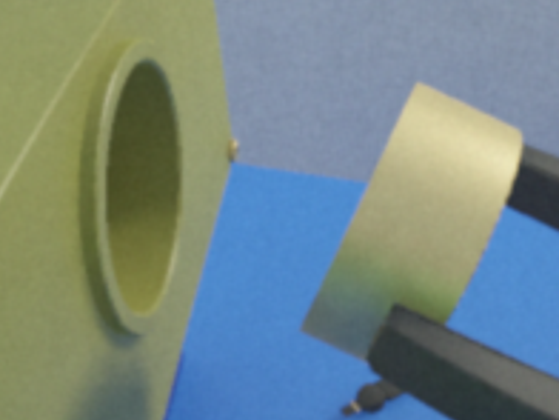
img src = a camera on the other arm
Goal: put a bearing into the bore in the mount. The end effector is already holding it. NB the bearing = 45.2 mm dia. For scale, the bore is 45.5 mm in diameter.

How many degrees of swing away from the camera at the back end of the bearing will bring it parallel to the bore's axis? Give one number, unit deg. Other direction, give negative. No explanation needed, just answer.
-2
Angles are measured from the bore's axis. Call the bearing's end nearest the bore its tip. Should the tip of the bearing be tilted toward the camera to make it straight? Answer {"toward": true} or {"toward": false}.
{"toward": false}
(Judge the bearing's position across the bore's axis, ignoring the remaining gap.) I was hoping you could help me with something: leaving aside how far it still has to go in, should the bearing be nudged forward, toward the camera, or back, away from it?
back
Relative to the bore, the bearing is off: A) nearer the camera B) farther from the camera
A
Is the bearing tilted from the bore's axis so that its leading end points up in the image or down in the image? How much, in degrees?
Up, 25 degrees
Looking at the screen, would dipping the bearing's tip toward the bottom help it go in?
Yes
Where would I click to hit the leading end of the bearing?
(358, 206)
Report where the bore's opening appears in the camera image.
(149, 187)
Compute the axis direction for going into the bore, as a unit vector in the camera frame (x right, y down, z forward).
[-0.99, -0.01, 0.12]
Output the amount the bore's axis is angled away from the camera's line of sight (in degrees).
73 degrees
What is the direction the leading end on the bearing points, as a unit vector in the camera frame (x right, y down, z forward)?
[-0.90, -0.43, 0.10]
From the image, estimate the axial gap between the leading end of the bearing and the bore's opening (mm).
38.1 mm
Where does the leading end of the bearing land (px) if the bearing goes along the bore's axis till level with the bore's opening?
(136, 201)
